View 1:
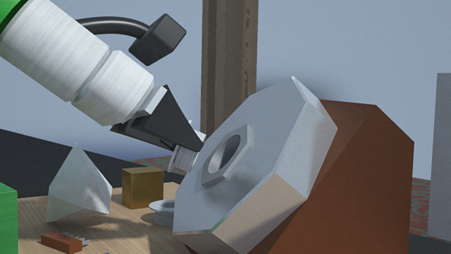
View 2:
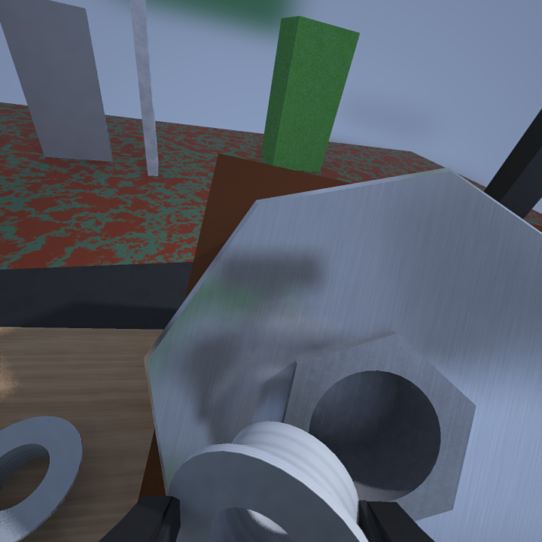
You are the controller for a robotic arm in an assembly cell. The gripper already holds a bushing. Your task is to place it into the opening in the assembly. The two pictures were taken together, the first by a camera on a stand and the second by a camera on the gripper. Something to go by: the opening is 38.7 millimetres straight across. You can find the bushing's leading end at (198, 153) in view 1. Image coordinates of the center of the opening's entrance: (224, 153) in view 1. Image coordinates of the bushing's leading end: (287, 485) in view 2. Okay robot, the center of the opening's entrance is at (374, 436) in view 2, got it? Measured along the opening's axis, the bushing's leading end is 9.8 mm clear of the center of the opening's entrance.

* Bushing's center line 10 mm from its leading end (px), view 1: (187, 149)
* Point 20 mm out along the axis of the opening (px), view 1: (205, 138)
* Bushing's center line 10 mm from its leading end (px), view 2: (273, 524)
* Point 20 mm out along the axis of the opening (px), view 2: (410, 492)
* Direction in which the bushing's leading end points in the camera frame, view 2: [0.39, -0.15, 0.91]
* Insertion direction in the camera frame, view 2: [0.01, 0.01, 1.00]
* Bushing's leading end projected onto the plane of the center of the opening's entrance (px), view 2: (285, 458)
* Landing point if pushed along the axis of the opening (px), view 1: (206, 160)
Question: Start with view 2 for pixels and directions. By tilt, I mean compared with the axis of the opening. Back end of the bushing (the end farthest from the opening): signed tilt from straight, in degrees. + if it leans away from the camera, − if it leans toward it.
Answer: 2°
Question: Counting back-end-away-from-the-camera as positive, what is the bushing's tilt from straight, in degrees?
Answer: 2 degrees
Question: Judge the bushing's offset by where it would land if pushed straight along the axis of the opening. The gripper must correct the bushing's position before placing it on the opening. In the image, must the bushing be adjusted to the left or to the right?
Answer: To the right
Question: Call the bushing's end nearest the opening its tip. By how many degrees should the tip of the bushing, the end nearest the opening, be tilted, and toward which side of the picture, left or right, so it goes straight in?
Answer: 25° to the left
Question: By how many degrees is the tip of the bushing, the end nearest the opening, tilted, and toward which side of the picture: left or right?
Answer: 25° to the right
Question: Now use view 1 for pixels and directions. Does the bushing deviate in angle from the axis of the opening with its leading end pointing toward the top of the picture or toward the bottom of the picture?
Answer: Up
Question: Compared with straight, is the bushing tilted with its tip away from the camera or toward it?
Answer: It's tilted with its tip toward the camera.
